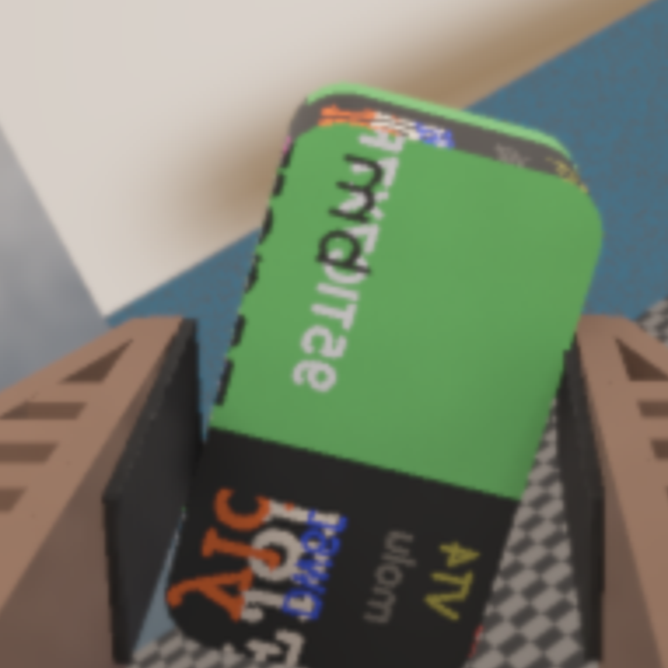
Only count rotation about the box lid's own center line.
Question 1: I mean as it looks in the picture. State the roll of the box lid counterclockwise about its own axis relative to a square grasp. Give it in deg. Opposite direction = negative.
-16

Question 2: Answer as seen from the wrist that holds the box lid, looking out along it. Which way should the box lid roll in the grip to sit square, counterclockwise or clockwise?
Counterclockwise
